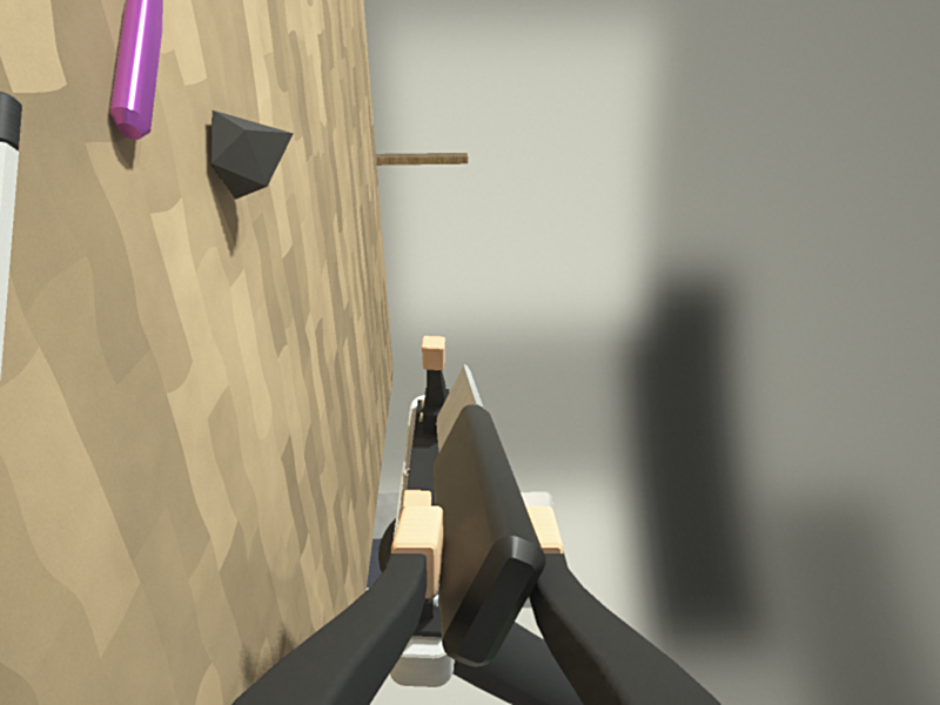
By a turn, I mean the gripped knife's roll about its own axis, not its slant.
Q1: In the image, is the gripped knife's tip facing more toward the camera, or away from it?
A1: away

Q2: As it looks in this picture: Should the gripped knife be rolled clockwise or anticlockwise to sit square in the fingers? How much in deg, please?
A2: anticlockwise, 27.1°
